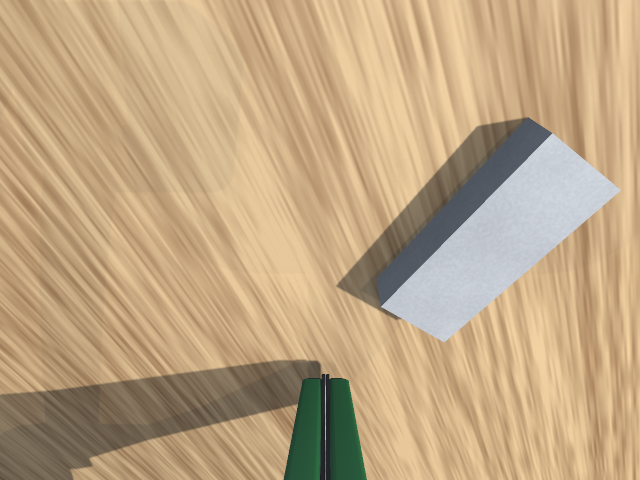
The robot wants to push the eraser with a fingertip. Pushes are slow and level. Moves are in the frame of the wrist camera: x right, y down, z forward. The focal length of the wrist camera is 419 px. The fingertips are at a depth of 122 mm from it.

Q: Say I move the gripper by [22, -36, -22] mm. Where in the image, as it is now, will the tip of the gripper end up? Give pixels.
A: [416, 279]

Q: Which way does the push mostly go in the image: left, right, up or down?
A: up

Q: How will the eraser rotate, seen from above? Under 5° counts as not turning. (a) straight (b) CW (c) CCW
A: b
